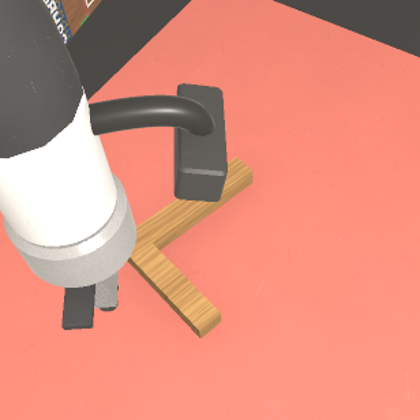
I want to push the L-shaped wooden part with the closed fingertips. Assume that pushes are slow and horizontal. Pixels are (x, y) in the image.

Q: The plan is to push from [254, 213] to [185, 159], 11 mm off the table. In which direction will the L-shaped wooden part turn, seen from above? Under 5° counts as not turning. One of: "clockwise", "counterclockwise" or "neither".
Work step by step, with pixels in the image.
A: In the image, it goes mostly left.
The center of mass is at [183, 240].
The push's line passes above the center of mass.
Pushing left, above the center of mass, turns it counterclockwise.
Answer: counterclockwise
